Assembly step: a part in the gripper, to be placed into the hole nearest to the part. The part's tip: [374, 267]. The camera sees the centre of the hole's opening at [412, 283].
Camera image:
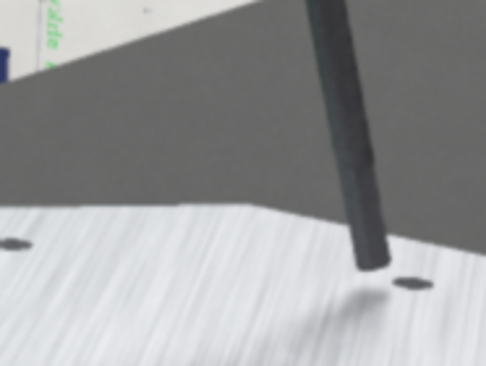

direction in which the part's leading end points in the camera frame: [0.17, 0.94, 0.28]
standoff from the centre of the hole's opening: 2.1 mm
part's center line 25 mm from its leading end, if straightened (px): [396, 6]
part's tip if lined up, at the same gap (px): [414, 262]
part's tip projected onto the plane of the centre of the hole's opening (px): [372, 288]
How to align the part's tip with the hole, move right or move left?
right
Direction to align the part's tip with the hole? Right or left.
right
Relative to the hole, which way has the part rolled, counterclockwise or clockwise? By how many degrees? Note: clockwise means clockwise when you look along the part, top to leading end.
Unclear from this view: somewhere between 7° clockwise and 25° counterclockwise. A closer look or another angle would help.
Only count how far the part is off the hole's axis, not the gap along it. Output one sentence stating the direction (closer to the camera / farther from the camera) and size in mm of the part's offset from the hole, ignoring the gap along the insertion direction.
The part is 2.6 mm closer to the camera.
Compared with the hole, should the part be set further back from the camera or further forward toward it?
Further back
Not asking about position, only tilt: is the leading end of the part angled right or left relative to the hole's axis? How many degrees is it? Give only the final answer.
right, 15°
